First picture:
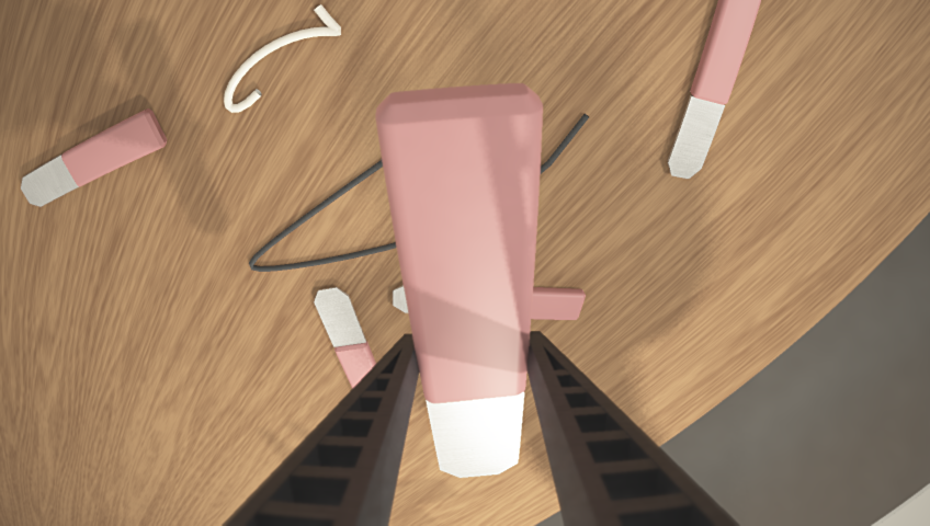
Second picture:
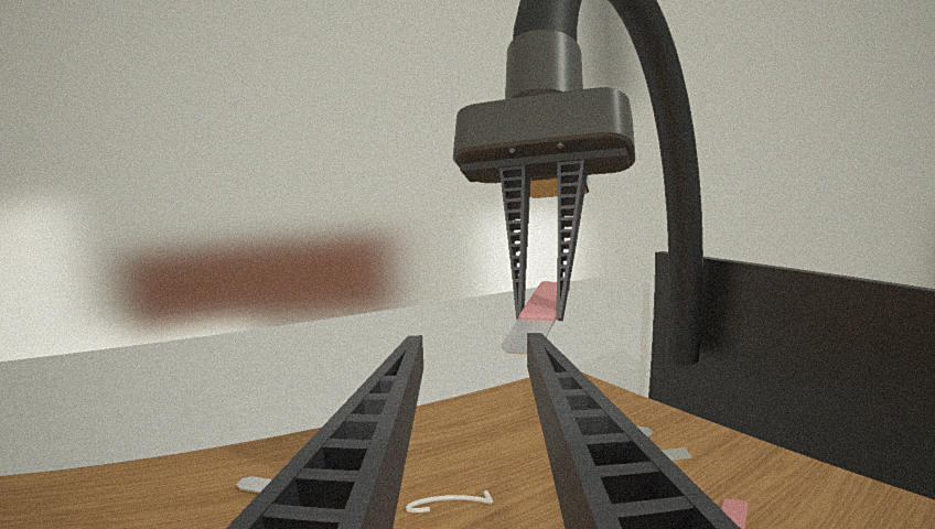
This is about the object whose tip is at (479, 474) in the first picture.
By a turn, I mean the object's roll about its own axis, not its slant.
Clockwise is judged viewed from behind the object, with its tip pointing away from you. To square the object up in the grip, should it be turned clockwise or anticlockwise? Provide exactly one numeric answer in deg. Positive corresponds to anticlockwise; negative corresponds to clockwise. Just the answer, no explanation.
-4

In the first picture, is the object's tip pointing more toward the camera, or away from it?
Away
